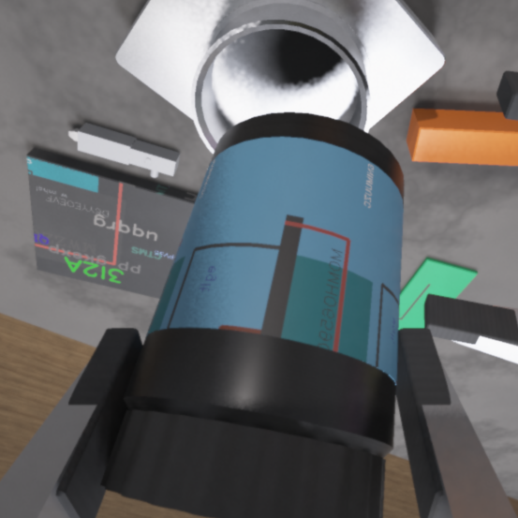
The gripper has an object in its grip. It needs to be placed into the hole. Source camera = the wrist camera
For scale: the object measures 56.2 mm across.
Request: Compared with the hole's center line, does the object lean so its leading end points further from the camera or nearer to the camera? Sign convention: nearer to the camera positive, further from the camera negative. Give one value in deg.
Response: +18

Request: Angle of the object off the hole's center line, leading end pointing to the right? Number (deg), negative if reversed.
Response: +5

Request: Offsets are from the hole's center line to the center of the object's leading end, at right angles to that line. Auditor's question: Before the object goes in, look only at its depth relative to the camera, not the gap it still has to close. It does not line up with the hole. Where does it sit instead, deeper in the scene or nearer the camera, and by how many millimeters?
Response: Deeper in the scene, 1.9 mm

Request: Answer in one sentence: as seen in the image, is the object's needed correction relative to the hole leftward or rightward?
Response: Its needed correction is leftward.

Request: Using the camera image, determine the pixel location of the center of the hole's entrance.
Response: (281, 114)

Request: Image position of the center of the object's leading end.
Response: (308, 176)

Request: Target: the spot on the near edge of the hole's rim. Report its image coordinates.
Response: (289, 31)

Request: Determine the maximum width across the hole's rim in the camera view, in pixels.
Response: 163

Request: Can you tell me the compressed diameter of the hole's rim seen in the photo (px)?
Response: 147

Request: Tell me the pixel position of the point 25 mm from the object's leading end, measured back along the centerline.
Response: (293, 250)

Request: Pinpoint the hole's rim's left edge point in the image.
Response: (200, 103)

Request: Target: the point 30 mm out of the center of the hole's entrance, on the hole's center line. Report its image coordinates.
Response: (272, 160)

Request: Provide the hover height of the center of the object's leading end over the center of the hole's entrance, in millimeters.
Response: 33.1

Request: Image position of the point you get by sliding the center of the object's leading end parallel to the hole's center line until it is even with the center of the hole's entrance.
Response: (311, 123)

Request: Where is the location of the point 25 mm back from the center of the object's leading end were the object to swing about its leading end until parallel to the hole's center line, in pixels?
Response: (304, 233)
